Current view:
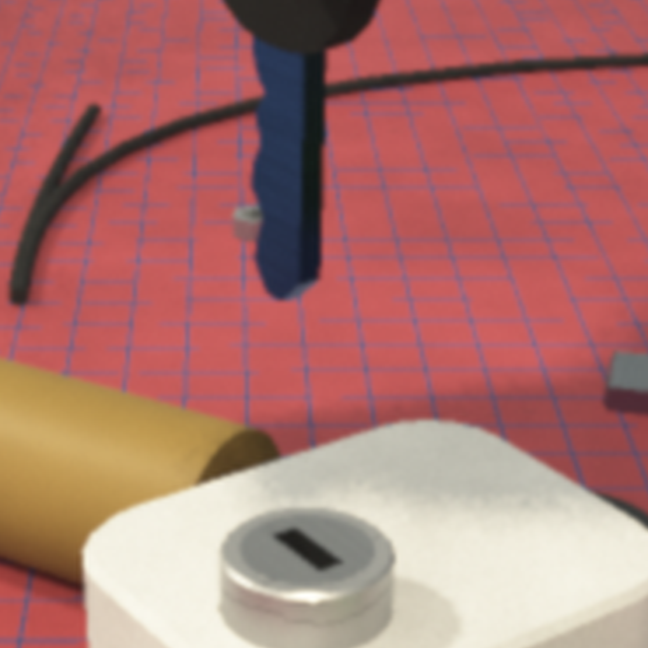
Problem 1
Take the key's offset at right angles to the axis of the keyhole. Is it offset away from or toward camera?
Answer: Away
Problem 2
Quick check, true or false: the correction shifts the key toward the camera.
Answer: True
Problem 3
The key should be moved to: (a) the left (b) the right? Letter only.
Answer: b
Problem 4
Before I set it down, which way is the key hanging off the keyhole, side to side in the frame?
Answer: Left
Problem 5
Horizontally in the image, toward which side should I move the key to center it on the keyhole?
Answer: The right.
